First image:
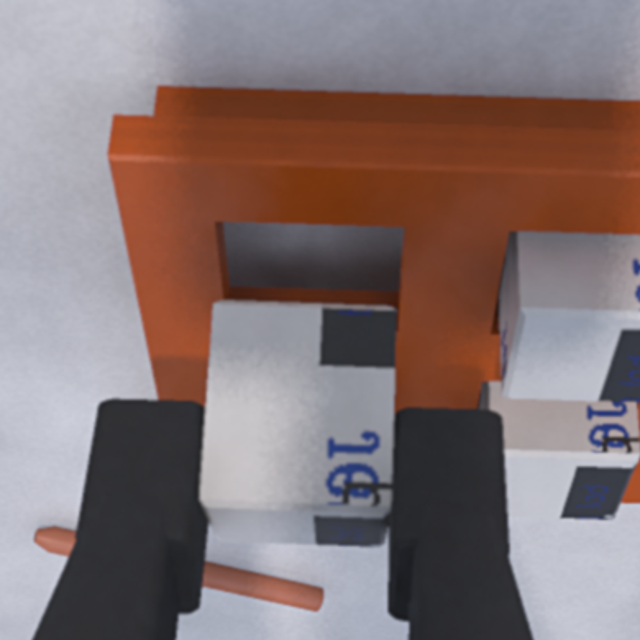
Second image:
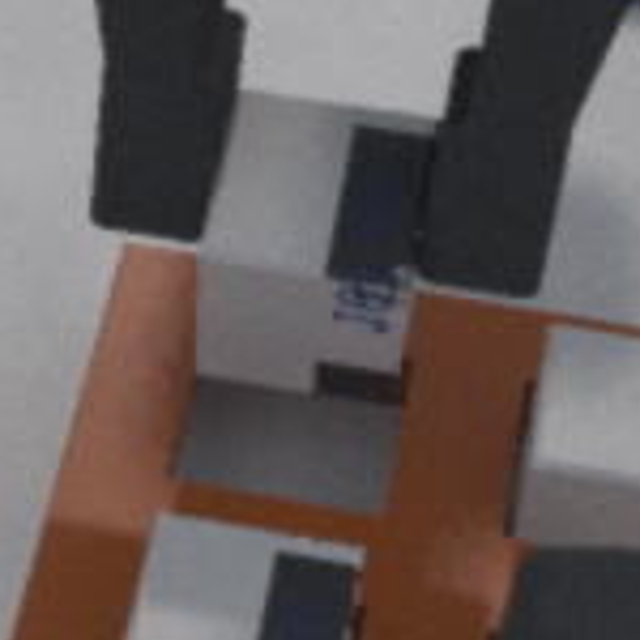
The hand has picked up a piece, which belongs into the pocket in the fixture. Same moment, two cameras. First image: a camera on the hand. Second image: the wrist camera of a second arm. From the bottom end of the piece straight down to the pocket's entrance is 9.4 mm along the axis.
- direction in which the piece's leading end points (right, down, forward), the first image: [0.04, -0.96, 0.29]
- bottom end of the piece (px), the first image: (307, 331)
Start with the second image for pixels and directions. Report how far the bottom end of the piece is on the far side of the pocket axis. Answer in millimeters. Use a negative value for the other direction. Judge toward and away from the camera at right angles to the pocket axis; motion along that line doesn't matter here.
4
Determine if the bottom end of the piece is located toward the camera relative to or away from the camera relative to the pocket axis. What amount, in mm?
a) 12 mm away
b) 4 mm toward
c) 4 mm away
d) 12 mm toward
c
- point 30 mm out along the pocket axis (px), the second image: (324, 173)
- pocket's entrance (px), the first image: (311, 279)
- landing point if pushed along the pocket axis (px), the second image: (301, 382)
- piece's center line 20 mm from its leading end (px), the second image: (322, 184)
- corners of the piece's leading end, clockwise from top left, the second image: (237, 220), (415, 249), (386, 403), (203, 372)
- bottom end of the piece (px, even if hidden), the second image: (310, 310)
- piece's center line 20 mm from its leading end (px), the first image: (297, 527)
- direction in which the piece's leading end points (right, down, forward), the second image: [0.07, 0.46, 0.88]
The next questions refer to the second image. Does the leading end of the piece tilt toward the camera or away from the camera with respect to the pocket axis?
away
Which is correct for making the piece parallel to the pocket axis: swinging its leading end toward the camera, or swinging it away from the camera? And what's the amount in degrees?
toward, 13 degrees
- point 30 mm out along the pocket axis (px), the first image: (297, 537)
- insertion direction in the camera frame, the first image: [0.03, -0.86, 0.50]
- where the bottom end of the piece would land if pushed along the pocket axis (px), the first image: (311, 254)
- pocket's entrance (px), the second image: (292, 417)
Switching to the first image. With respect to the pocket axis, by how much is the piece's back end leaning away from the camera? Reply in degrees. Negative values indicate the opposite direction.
13
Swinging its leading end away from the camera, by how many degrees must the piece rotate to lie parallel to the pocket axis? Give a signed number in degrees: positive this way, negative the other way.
13
